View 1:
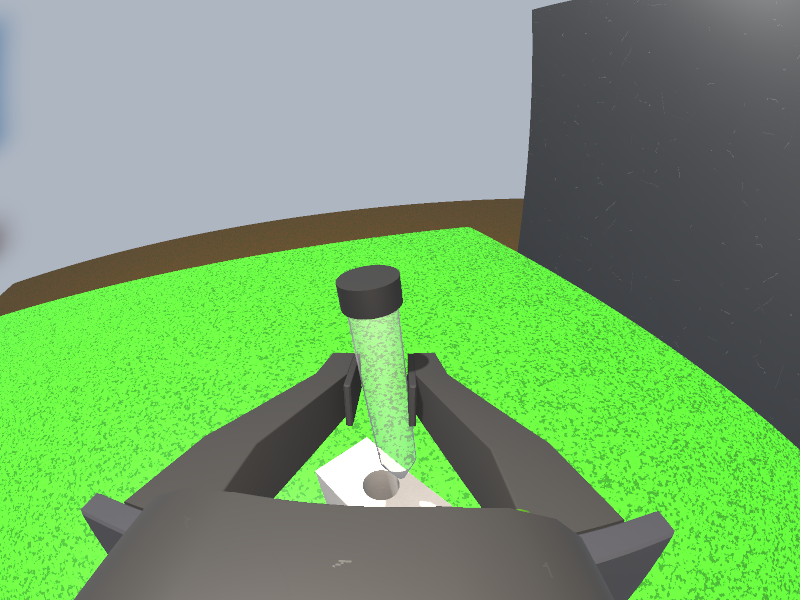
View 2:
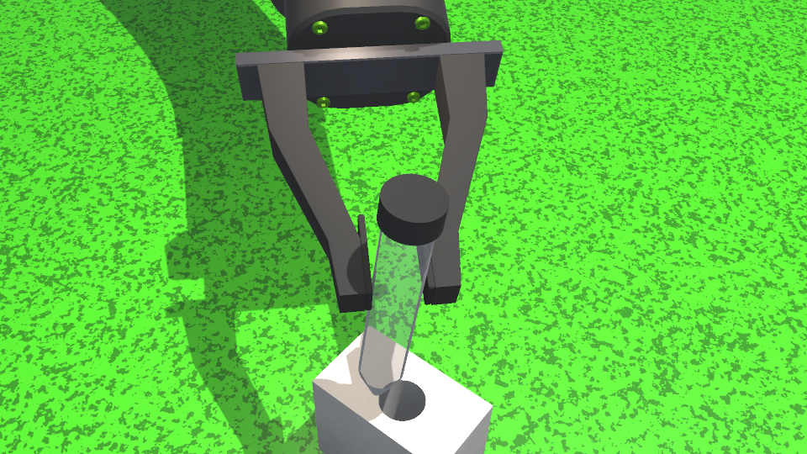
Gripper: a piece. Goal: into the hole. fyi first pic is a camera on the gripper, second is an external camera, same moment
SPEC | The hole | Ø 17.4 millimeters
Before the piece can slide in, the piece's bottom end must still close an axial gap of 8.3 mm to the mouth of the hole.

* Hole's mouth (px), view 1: [381, 484]
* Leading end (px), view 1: [401, 475]
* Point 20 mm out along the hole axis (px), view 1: [379, 461]
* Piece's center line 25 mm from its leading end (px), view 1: [394, 441]
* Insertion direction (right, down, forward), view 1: [0.00, 0.88, 0.48]
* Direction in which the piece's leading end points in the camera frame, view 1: [0.10, 0.89, 0.44]
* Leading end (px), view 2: [376, 390]
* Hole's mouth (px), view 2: [402, 400]
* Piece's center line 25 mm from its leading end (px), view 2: [384, 350]
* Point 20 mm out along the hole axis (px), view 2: [403, 368]
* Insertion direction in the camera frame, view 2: [-0.03, 0.71, 0.70]
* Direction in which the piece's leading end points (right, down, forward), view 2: [-0.13, 0.69, 0.71]
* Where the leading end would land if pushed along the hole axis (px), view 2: [376, 403]
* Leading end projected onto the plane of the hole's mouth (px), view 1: [401, 484]
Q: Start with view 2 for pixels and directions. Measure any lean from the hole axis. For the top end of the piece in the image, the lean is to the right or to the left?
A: right
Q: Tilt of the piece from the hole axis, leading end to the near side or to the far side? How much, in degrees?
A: 1° to the far side
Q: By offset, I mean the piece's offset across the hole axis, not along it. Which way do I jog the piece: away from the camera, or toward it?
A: away
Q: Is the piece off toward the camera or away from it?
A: toward
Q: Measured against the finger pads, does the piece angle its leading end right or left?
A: Left
